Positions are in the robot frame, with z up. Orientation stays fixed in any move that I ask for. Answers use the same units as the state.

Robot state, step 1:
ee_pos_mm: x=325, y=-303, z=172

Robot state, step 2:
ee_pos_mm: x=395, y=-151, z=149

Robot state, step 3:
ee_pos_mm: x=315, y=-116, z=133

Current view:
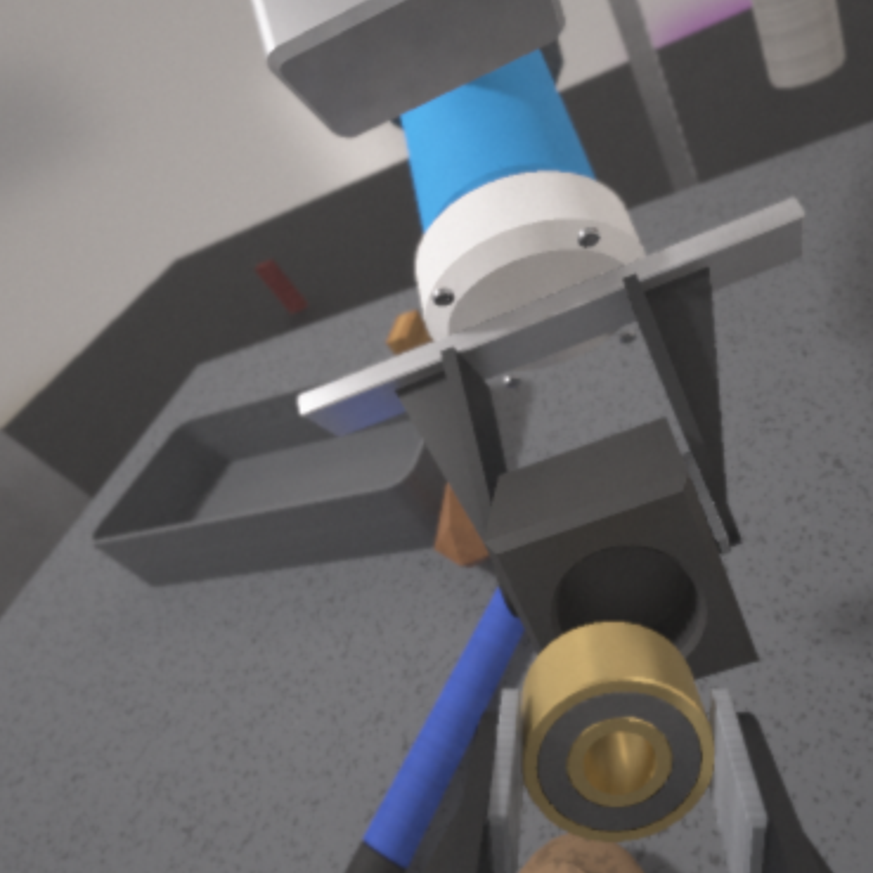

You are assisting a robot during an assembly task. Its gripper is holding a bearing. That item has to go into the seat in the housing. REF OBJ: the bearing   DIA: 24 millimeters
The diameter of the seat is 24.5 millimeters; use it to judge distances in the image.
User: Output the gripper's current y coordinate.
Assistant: -116 mm
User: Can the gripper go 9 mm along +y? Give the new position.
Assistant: x=315, y=-107, z=133
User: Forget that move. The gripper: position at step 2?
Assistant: x=395, y=-151, z=149
